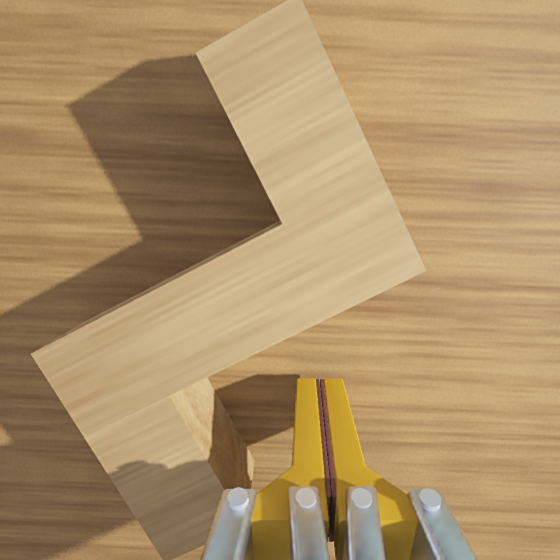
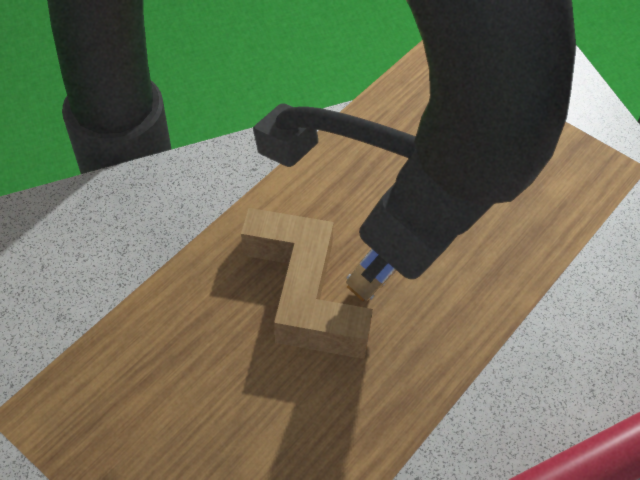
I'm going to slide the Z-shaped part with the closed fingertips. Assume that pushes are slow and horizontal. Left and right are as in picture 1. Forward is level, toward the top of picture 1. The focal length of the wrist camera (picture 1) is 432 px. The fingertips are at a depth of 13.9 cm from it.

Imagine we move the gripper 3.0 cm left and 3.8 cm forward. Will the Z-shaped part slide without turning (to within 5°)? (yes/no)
yes

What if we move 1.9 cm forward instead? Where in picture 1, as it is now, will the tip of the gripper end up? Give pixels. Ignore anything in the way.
[319, 342]

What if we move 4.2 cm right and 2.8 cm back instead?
[444, 479]
